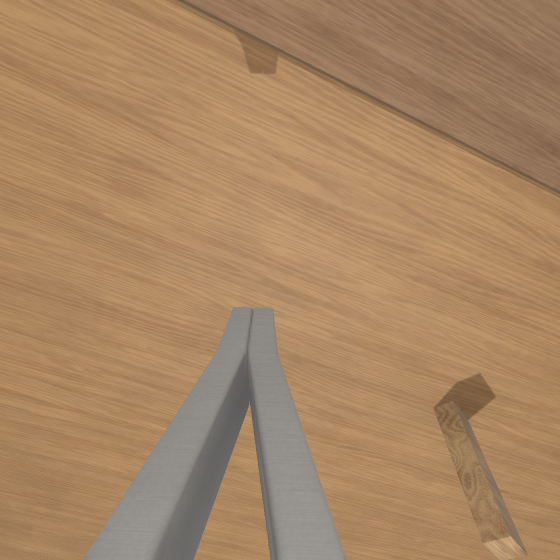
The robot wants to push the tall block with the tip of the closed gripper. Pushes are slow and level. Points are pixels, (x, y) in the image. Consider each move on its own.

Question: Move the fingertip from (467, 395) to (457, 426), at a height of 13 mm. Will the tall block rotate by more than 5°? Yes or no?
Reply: Yes

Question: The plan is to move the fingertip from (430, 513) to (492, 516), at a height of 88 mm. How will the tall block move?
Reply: It starts to tip over.
